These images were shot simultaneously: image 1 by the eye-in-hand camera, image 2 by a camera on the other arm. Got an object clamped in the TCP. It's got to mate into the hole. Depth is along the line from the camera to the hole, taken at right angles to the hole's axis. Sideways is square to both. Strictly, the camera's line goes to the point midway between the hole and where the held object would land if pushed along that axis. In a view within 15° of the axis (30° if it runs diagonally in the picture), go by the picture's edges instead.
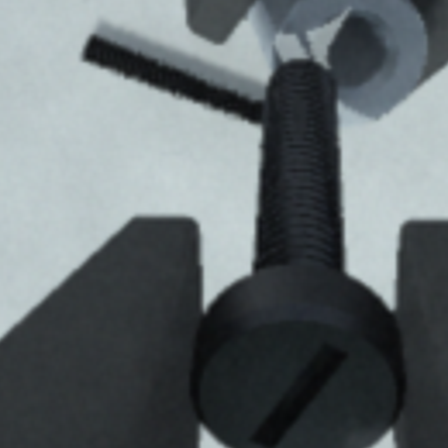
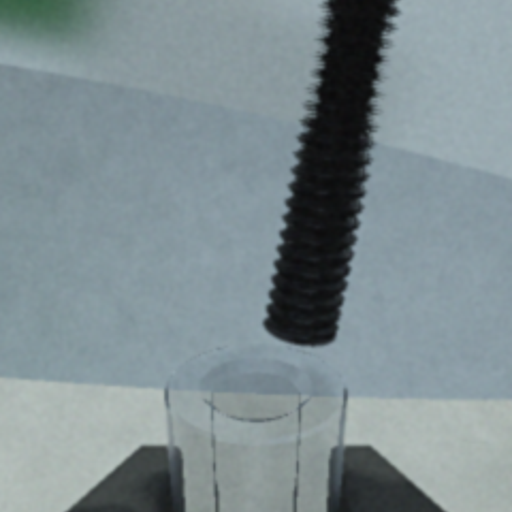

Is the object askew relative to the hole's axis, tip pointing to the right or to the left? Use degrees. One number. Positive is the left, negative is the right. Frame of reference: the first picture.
-10
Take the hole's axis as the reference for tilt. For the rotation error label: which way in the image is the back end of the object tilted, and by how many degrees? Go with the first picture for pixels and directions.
Left, 10°
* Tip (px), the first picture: (301, 89)
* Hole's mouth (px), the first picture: (351, 56)
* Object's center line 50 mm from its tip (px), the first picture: (298, 366)
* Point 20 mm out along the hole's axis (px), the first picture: (397, 131)
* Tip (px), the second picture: (299, 332)
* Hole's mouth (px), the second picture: (255, 386)
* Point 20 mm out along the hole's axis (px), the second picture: (255, 190)
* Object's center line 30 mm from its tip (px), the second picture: (355, 37)
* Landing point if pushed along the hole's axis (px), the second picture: (298, 360)
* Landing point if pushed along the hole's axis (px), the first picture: (295, 77)
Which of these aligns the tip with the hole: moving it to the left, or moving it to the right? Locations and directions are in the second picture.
Left
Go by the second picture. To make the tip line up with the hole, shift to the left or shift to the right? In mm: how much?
Left, 4.3 mm
